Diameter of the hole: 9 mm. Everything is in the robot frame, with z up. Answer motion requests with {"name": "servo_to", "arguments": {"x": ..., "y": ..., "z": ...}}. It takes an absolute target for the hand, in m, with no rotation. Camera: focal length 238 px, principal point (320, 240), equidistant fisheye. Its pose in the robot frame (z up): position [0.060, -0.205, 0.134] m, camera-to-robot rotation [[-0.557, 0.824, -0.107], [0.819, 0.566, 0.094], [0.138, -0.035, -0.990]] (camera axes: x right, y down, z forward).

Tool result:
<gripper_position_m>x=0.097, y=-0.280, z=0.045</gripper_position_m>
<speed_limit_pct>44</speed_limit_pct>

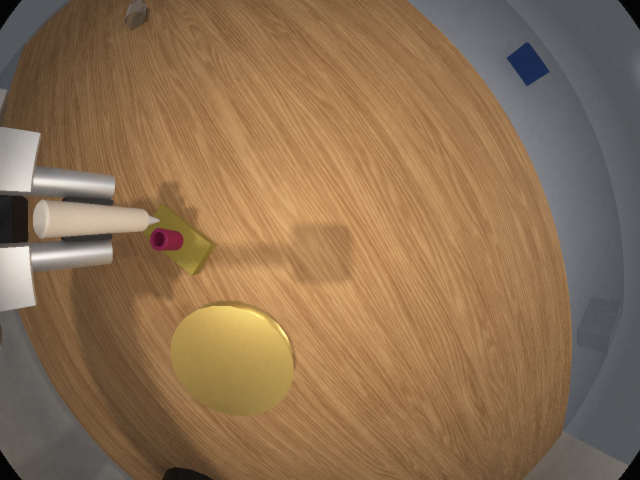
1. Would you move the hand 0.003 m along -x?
{"name": "servo_to", "arguments": {"x": 0.094, "y": -0.280, "z": 0.045}}
